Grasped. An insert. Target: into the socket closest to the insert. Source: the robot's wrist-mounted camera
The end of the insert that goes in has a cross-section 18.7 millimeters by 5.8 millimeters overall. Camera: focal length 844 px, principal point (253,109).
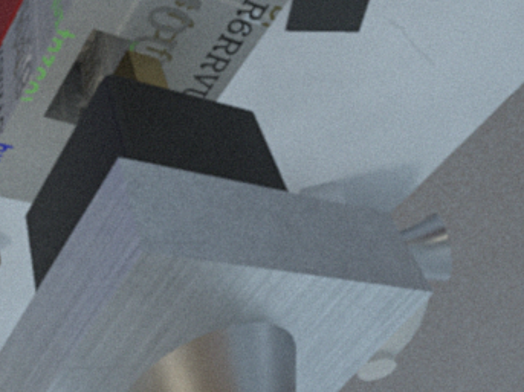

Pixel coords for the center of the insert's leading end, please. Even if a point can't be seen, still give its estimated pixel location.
(119,91)

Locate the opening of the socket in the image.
(90,80)

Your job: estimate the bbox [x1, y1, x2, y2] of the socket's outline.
[42, 28, 139, 128]

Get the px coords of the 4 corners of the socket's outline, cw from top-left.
(93,28), (139,43), (87,128), (42,116)

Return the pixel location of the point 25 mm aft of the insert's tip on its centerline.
(148,195)

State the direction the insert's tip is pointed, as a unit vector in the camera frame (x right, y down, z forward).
[-0.29, -0.66, 0.70]

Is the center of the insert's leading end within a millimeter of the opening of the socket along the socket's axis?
Yes

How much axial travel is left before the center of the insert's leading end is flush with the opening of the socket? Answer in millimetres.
1 mm

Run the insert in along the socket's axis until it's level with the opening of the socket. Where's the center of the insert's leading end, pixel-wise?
(118,88)

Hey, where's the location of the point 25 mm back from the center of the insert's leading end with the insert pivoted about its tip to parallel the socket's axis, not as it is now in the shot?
(135,200)

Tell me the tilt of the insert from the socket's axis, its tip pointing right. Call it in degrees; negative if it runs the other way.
-5

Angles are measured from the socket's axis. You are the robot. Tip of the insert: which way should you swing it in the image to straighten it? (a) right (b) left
a

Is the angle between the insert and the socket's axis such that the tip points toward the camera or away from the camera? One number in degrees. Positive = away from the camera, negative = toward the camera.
1

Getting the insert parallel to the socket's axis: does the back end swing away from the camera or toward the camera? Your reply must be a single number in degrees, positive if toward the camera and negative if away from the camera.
-1

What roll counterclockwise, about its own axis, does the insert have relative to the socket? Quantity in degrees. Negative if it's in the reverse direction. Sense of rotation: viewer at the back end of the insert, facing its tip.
0

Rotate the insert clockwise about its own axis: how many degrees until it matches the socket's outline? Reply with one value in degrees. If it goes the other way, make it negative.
0

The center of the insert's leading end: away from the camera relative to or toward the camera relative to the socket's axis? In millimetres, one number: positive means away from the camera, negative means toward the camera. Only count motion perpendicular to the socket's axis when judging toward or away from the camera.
3

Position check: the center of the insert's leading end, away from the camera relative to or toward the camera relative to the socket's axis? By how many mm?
3 mm away
